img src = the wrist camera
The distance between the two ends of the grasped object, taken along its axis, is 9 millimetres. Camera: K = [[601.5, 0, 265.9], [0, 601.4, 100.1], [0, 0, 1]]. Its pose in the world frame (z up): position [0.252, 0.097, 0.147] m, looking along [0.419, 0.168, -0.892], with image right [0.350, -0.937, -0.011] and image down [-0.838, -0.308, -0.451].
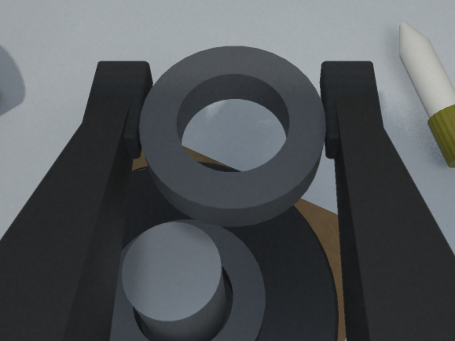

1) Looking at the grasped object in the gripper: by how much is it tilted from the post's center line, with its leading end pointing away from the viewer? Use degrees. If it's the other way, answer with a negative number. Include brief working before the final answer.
Leading end at (234, 143)
10 mm back along its center line: (233, 119)
If it were straight, that would be at (233, 119)
The difference has a component of 0.2 px away from the viewer
At about 4.69 px/mm, that's 0.2 / 4.69 = 0.0 mm
Its rear end leans asin(0.0 / 10) = 0° that way
Answer: 0

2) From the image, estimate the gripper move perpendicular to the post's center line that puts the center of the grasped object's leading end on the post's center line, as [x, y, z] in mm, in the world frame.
[-27.0, 1.2, 2.3]

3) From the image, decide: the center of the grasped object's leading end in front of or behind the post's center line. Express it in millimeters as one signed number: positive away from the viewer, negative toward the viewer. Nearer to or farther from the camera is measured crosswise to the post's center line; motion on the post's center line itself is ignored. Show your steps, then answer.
Leading end at (234, 143), post at (171, 269)
Gap along the axis ≈ 1.2 mm
Pushed straight on, it lands at (234, 146)
Its miss has a component of 108.7 px away from the viewer
Scale that way ≈ 4.91 px/mm
Offset = 108.7 / 4.91 = 22.1 mm
Answer: 22.1

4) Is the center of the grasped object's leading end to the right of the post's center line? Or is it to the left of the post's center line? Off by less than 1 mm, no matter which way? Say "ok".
Right

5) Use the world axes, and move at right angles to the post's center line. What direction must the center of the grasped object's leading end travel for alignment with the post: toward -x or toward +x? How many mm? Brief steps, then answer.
Move to the right ≈ -15.6 mm, along [0.54, -0.84, -0.05]
Move away from the viewer ≈ -22.1 mm, along [0.84, 0.54, -0.07]
x: -15.6 × 0.54 + -22.1 × 0.84 = -27.0 mm
Answer: 27.0 mm -x

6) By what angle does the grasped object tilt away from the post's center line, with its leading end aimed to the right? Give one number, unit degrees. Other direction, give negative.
0

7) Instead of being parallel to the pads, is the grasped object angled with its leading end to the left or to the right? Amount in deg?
1° left

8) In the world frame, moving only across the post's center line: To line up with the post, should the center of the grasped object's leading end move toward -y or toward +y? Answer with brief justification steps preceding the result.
Move to the right ≈ -15.6 mm, along [0.54, -0.84, -0.05]
Move away from the viewer ≈ -22.1 mm, along [0.84, 0.54, -0.07]
y: -15.6 × -0.84 + -22.1 × 0.54 = 1.2 mm
Answer: +y

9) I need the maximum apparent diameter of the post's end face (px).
103

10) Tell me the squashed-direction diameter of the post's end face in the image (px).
95

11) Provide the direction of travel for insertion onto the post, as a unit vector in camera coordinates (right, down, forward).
[-0.02, 0.52, 0.86]

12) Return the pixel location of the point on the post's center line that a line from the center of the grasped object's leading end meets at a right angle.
(170, 267)

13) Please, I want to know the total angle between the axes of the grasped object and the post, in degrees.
0
